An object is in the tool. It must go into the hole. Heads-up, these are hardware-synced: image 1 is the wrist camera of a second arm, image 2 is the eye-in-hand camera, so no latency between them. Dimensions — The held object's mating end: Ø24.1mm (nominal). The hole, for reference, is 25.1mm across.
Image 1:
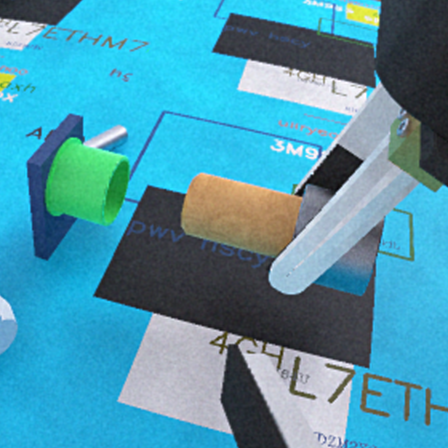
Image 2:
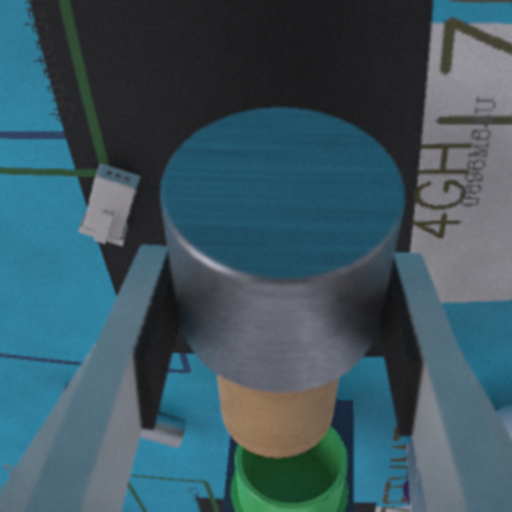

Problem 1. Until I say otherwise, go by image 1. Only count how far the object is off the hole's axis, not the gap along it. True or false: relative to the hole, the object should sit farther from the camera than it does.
False

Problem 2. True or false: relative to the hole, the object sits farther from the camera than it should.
True

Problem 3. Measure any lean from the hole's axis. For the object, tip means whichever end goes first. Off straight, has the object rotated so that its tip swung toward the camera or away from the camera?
Away from the camera
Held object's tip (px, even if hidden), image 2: (277, 411)

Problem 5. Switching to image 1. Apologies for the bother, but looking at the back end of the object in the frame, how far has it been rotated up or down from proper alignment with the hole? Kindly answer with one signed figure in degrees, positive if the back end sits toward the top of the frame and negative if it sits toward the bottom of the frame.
+2°

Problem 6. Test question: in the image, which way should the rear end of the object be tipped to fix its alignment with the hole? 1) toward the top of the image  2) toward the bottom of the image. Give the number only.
2
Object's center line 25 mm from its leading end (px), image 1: (253, 218)
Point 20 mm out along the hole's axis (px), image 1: (165, 205)
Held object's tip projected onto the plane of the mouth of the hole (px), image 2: (276, 463)
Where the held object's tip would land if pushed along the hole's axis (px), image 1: (120, 182)
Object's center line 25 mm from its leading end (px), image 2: (278, 354)
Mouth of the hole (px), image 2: (291, 458)
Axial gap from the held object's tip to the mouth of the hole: 28.3 mm
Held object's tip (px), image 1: (189, 202)
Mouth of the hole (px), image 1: (117, 191)
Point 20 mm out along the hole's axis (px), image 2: (293, 422)
